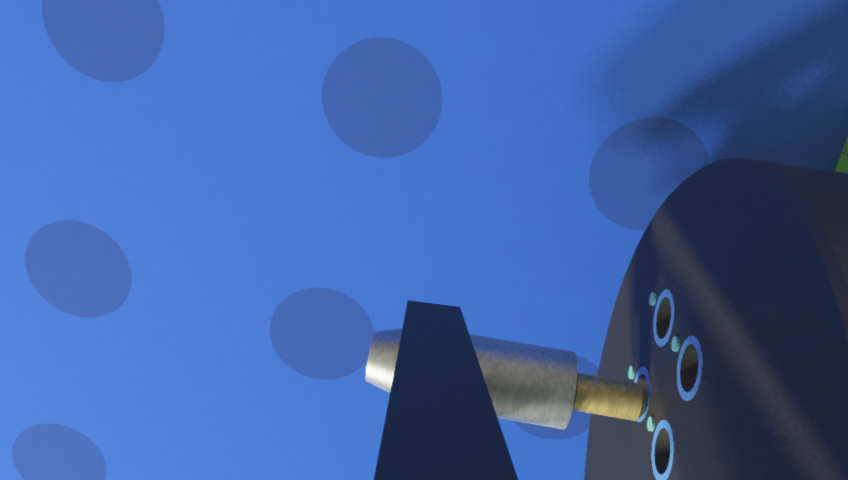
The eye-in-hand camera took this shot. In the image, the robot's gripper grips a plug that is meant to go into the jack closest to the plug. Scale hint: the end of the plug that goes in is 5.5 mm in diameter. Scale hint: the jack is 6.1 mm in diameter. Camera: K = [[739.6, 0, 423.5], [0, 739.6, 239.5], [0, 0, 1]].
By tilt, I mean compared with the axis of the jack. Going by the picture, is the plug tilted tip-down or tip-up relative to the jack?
tip-down
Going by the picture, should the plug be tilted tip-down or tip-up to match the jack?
tip-up
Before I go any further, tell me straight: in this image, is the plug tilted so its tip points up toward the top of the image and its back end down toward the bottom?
No
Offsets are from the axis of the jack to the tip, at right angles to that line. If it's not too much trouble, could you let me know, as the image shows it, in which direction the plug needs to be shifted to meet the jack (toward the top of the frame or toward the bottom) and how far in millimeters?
Toward the top of the frame, 1.2 mm
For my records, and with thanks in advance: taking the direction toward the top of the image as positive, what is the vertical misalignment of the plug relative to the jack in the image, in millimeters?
-1.2 mm
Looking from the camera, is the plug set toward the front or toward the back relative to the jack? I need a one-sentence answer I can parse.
It is set toward the front.
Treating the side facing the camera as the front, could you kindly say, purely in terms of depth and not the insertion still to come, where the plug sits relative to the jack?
In front of it
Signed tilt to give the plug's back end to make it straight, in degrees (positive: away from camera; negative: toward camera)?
-3°
